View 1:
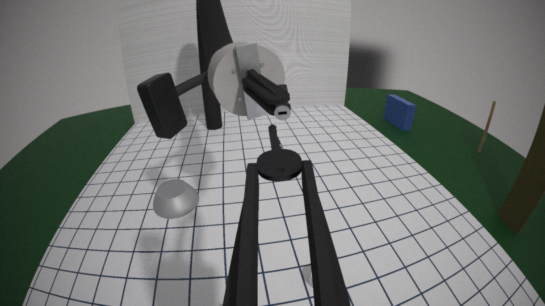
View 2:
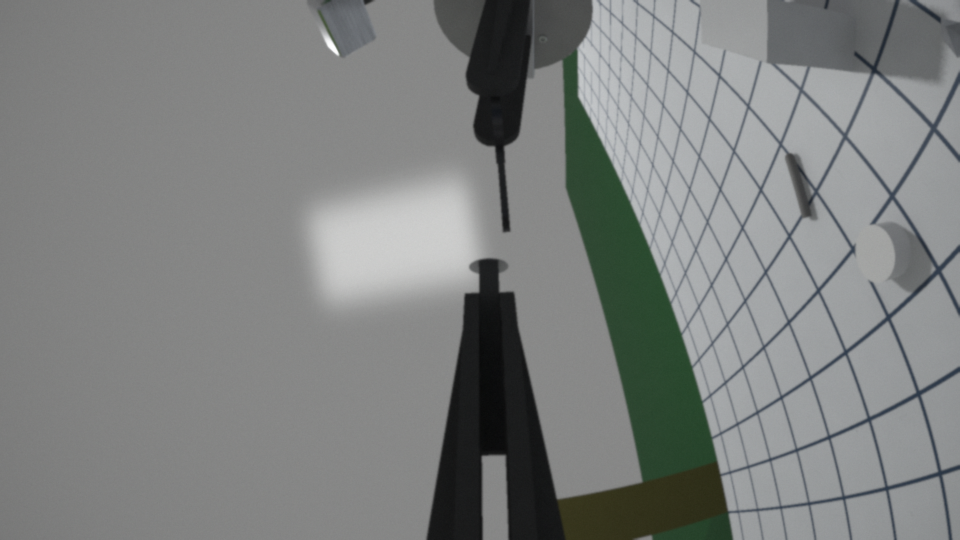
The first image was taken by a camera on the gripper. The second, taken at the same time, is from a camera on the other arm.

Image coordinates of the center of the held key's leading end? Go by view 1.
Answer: [272, 125]
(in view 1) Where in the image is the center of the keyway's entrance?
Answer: [282, 113]
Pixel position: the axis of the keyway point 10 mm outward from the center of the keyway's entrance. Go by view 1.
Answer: [283, 119]
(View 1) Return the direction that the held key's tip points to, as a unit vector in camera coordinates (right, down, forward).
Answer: [-0.09, -0.57, 0.82]
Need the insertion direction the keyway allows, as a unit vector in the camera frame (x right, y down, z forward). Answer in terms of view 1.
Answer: [0.00, -0.59, 0.81]
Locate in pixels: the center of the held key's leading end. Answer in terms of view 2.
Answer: [506, 230]
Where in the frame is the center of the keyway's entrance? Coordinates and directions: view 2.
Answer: [488, 266]
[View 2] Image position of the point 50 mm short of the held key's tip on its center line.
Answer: [497, 122]
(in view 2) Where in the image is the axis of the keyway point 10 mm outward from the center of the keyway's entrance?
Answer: [487, 238]
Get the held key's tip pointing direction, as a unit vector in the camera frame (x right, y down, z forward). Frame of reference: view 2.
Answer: [0.03, 0.88, -0.48]
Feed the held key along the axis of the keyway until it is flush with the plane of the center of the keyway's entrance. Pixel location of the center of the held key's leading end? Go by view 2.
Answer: [507, 254]
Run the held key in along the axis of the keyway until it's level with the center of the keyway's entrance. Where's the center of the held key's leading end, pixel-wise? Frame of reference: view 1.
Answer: [272, 120]
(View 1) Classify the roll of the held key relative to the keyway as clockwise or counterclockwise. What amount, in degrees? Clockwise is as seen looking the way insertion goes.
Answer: Unclear from this view: probably between 25° clockwise and 3° counterclockwise. A closer look or another angle would help.
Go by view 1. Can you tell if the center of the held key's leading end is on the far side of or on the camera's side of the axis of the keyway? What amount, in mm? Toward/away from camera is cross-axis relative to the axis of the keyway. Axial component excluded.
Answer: Far side, 6.2 mm
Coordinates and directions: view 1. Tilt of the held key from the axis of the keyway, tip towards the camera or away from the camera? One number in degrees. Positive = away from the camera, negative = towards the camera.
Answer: 1
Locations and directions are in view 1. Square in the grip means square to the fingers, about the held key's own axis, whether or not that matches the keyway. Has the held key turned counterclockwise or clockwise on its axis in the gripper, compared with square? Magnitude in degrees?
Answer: Unclear from this view: somewhere between 12° clockwise and 15° counterclockwise. A closer look or another angle would help.
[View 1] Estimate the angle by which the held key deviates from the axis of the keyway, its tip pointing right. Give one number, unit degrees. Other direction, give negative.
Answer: -5
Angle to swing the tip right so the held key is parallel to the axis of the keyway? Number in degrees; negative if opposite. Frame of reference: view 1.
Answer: 5
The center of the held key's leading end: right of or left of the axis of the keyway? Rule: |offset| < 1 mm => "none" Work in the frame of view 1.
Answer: Left
